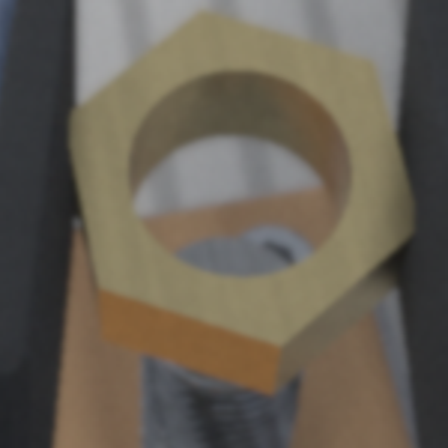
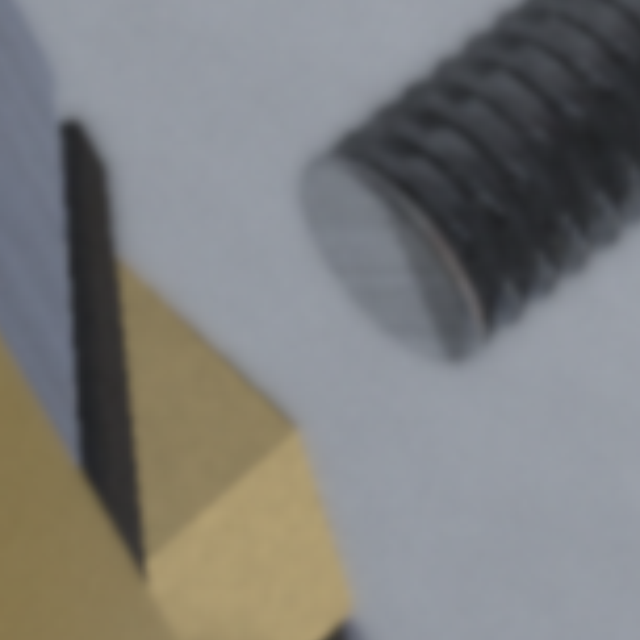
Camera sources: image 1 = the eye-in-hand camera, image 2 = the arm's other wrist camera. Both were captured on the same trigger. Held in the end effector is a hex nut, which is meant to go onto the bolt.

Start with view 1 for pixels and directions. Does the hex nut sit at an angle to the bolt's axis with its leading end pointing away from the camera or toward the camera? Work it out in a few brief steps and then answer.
If it were straight, the hex nut would be seen about 27° from end-on
It's seen about 21° from end-on
Its rear end leans 27 - 21 = 6° toward the camera, so its leading end points away from the camera
Answer: Away
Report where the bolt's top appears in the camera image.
(227, 309)
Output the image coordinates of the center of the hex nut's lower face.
(233, 232)
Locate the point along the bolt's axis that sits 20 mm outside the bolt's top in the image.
(245, 90)
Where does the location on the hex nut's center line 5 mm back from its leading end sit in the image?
(238, 188)
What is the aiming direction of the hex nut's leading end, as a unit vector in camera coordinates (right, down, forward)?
[0.01, 0.42, 0.91]
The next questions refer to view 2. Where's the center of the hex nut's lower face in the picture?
(177, 426)
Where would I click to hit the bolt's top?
(380, 267)
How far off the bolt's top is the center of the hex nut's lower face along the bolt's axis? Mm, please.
8.0 mm
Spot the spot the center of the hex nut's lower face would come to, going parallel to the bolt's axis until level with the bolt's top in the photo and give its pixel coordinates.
(381, 267)
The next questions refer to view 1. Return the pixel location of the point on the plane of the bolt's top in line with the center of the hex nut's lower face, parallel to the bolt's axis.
(227, 310)
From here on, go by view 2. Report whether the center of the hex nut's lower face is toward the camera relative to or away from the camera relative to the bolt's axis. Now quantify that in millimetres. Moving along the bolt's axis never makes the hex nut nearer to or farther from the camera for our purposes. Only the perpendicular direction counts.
0.0 mm
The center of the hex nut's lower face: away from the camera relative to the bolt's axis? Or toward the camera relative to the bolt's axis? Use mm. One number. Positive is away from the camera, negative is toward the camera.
0.0
